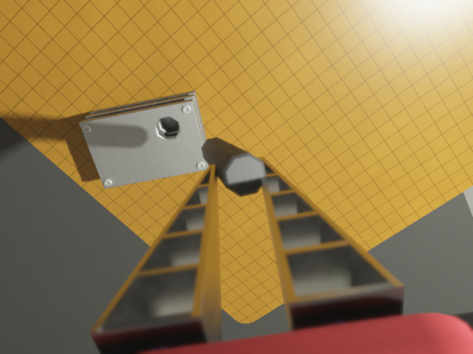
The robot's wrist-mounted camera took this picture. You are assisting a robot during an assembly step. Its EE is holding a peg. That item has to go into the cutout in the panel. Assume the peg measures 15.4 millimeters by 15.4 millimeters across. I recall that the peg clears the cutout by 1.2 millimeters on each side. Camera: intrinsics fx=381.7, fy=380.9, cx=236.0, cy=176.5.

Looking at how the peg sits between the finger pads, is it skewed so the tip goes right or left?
Left
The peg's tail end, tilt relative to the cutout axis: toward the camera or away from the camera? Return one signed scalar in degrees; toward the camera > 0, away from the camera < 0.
+18
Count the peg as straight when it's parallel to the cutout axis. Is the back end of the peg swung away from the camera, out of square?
No
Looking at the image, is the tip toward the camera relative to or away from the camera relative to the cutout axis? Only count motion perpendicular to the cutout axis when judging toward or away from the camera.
Toward
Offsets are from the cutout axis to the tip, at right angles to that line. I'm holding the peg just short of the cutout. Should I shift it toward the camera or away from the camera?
I should shift it away from the camera.
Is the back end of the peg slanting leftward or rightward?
It slants rightward.
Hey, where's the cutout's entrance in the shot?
(167, 128)
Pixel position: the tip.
(214, 150)
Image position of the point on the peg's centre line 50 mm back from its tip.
(225, 159)
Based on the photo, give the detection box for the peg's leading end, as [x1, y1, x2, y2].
[203, 139, 225, 161]
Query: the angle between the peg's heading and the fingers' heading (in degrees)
20°
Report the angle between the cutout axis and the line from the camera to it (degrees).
20°
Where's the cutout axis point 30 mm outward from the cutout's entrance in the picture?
(162, 141)
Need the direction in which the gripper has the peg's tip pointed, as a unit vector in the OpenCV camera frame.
[-0.17, -0.16, 0.97]
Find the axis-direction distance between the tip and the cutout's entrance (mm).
74 mm
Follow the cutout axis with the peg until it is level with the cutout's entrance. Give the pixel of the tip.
(216, 115)
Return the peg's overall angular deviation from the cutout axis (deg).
18°
